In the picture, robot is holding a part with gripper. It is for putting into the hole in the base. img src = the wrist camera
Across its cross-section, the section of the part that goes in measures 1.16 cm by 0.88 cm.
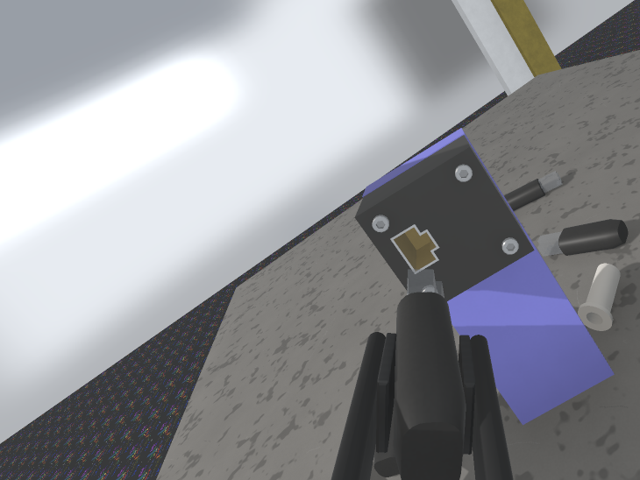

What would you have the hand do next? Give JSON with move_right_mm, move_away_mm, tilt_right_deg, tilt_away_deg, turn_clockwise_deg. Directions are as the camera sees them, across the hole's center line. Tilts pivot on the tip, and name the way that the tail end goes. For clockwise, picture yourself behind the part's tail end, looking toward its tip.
{"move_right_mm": -1.8, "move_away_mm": -2.5, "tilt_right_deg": -3, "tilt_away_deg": 0, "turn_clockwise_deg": -34}
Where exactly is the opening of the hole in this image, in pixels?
(414, 249)
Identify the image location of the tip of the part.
(420, 289)
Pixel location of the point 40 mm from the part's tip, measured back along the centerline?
(428, 410)
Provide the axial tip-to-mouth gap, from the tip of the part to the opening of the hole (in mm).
18.8 mm
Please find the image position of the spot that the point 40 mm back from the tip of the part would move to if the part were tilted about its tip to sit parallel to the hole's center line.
(417, 410)
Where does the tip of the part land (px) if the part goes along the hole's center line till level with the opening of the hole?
(420, 257)
